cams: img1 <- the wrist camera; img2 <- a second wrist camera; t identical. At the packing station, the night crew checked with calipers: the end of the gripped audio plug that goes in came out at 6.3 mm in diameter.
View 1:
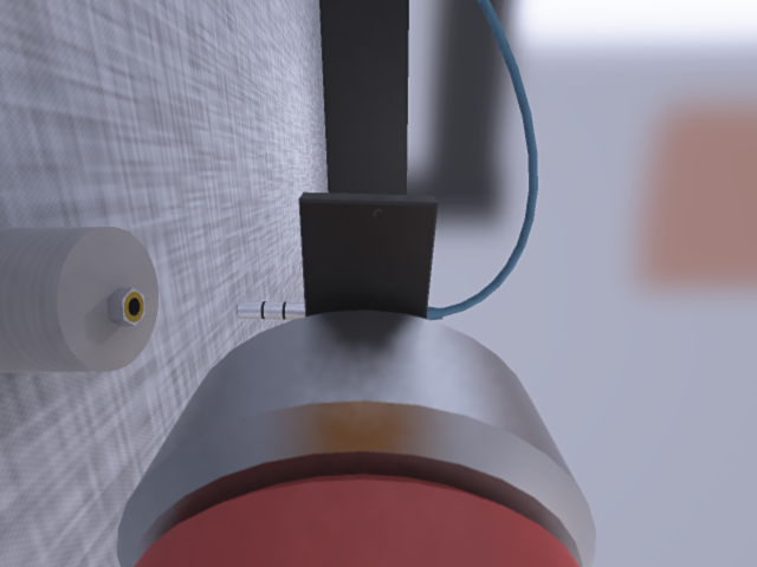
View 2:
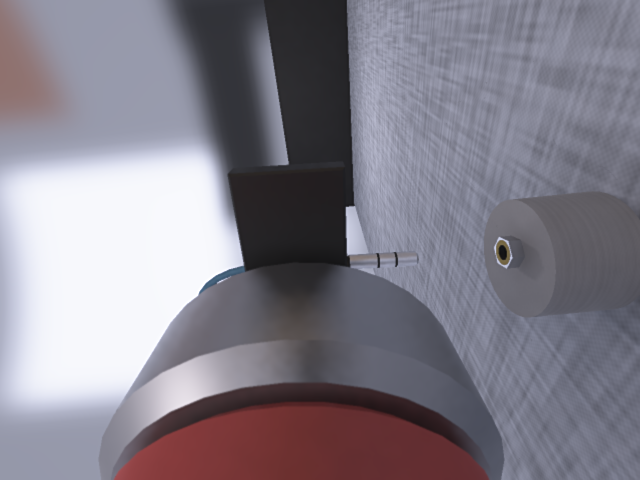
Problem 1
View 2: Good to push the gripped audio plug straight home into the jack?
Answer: No. Tilt the gripped audio plug's rear end 2.4 deg down in the image, pivoting on its tip. Move the gripped audio plug 1.2 mm down in the image and 0.9 mm farther from the camera. Then push it straight in.

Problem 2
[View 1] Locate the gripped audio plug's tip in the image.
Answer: (237,309)

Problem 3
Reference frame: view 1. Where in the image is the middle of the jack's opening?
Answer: (134,306)

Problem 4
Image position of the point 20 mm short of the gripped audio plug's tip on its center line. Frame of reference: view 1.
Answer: (293,310)

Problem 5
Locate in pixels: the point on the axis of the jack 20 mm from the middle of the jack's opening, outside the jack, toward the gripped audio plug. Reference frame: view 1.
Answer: (190,306)

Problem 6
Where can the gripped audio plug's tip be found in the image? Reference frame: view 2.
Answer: (417,258)

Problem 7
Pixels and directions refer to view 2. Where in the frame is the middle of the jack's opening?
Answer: (502,252)

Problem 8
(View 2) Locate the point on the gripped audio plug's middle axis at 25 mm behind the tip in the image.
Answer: (358,261)

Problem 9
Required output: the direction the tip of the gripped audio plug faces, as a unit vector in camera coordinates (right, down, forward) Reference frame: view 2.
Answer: [1.00, -0.06, -0.01]

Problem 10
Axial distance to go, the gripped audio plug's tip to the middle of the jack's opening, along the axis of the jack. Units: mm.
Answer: 36.9 mm

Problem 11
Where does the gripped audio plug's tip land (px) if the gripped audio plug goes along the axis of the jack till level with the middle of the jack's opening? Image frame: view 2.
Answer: (503,249)

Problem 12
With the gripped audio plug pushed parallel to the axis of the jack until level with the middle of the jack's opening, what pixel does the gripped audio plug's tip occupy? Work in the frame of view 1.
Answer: (135,310)

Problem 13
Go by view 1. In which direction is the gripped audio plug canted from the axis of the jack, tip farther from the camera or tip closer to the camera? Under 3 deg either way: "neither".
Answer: neither

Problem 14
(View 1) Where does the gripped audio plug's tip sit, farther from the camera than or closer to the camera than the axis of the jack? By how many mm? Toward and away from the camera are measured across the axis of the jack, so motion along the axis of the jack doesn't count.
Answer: Farther, 0.6 mm
